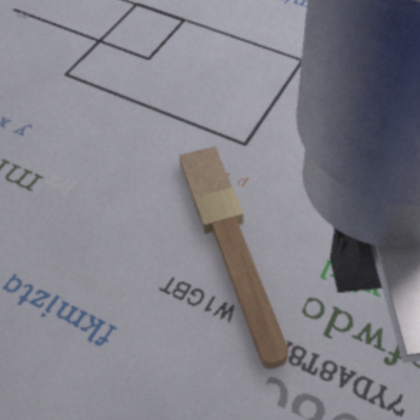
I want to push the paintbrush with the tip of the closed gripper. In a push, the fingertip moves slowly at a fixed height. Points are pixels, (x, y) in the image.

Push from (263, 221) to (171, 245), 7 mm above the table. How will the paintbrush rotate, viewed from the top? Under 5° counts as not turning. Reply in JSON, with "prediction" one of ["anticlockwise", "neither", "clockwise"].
{"prediction": "anticlockwise"}
